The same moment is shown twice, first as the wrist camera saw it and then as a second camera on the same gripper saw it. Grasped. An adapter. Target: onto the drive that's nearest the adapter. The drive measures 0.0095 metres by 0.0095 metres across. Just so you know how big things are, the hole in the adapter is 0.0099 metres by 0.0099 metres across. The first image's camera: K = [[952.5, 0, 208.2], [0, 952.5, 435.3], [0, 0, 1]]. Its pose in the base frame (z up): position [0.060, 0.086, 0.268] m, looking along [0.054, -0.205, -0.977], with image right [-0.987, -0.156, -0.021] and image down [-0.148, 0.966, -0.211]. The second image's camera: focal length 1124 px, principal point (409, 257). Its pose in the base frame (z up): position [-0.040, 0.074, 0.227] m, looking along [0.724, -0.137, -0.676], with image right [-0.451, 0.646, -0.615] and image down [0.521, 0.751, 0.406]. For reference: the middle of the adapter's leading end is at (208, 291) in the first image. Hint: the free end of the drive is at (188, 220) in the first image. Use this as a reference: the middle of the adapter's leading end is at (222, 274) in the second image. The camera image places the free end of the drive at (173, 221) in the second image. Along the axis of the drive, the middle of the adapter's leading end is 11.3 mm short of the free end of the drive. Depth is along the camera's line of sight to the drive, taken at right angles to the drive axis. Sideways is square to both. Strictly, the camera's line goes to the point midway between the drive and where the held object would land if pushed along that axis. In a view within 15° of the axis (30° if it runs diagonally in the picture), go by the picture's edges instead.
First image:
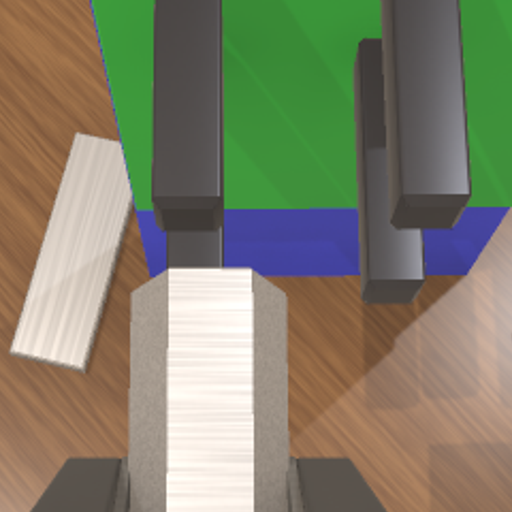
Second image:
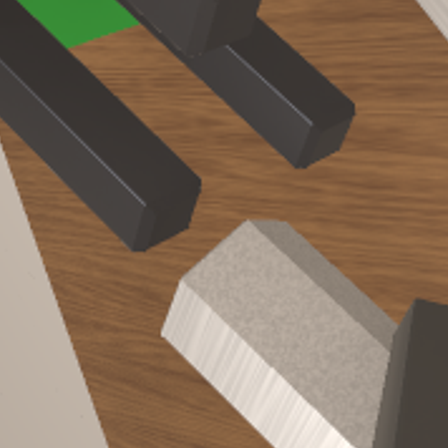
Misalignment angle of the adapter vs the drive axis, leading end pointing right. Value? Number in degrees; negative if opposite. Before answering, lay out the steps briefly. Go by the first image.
Leading end at (208, 291)
20 mm back along its center line: (208, 440)
If it were straight, that would be at (208, 439)
The difference has a component of 0.0 px right
At about 7.83 px/mm, that's 0.0 / 7.83 = 0.0 mm
Its rear end leans asin(0.0 / 20) = 0° that way
So: 0
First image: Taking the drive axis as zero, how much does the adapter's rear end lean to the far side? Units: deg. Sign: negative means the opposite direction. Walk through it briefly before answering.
If it were straight, the adapter would be seen about 69° from end-on
It's seen about 71° from end-on
Its rear end leans 71 - 69 = 2° to the far side, so its leading end points to the near side
So: 2
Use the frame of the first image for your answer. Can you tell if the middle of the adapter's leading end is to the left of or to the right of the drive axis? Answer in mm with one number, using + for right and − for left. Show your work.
Leading end at (208, 291), drive at (188, 220)
Gap along the axis ≈ 11.3 mm
Pushed straight on, it lands at (208, 211)
Its miss has a component of 20.6 px right
Scale that way ≈ 7.37 px/mm
Offset = 20.6 / 7.37 = 2.8 mm
So: 2.8
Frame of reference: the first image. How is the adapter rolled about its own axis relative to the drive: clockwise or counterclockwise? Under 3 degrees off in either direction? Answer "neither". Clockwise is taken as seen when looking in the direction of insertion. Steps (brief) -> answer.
Across its leading end, its midline runs from (136, 290) to (281, 291)
Matched to the drive, that would run from (136, 291) to (281, 290)
So it's rolled about 2° clockwise
So: neither
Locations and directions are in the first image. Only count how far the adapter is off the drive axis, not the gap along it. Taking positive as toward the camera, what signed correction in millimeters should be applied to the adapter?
-2.7 mm
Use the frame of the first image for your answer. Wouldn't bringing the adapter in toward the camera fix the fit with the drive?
No
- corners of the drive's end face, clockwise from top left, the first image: (157, 207), (216, 207), (217, 232), (161, 232)
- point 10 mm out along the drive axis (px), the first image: (187, 289)
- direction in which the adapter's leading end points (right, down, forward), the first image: [0.00, -0.98, 0.19]
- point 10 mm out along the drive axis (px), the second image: (225, 273)
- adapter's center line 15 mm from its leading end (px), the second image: (309, 358)
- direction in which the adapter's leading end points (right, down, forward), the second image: [-0.72, -0.65, 0.23]
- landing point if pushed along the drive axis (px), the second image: (161, 214)
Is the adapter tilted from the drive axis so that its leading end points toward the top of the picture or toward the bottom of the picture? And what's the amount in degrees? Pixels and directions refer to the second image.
1 degree down
